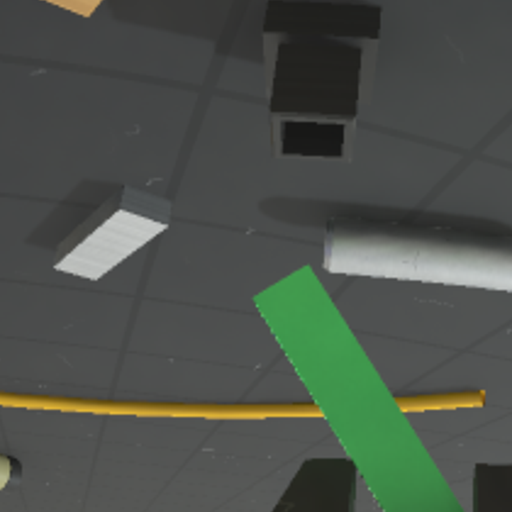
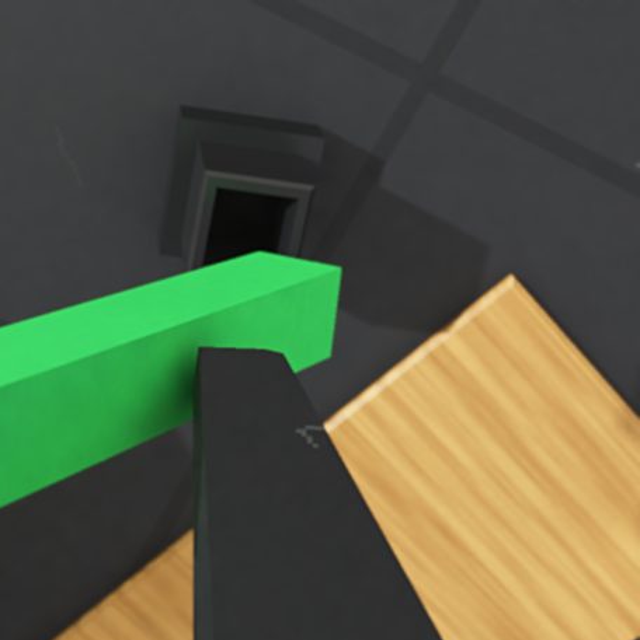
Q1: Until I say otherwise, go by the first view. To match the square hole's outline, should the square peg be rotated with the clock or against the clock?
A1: with
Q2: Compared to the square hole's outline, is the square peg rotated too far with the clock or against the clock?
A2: against
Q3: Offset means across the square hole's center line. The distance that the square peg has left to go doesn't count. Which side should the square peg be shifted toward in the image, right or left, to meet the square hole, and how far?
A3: Right, 2 mm
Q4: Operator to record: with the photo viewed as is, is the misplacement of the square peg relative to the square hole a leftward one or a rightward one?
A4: Leftward
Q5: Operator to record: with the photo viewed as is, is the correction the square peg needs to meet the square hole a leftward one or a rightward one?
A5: Rightward
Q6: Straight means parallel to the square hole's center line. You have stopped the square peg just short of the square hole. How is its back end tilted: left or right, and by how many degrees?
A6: Right, 35°
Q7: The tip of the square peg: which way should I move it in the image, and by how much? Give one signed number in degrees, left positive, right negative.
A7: -35°
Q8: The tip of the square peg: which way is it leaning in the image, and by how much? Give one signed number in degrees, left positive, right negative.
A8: 35°
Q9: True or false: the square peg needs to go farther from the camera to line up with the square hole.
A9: False
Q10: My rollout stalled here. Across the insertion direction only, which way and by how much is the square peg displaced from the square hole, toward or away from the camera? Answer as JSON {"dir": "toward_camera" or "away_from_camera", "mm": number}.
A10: {"dir": "away_from_camera", "mm": 1}
